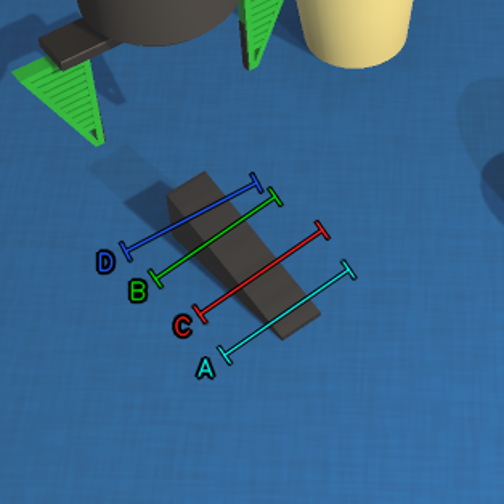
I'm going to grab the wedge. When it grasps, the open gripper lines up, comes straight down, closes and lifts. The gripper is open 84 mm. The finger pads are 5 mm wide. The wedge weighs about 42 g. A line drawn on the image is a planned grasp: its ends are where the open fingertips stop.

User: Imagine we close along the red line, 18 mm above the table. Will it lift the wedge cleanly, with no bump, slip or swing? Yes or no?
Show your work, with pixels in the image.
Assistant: Open fingertips: [199, 314] and [322, 230]
Way in: clear.
Between the pads: nothing. They close 3 mm short of it.
Answer: No
